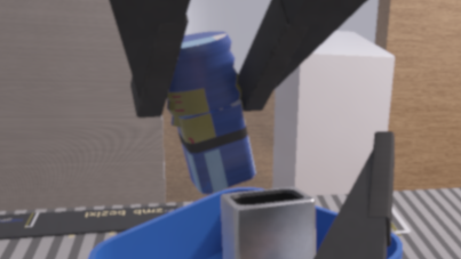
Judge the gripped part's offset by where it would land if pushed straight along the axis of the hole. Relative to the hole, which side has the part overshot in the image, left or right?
Left
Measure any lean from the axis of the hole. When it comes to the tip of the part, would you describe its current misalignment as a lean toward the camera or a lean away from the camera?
Away
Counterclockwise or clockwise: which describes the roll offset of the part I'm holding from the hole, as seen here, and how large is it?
Counterclockwise, 5.3°.
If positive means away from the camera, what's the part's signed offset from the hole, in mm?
+3.7 mm
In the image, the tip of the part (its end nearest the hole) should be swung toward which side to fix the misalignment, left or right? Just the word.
left
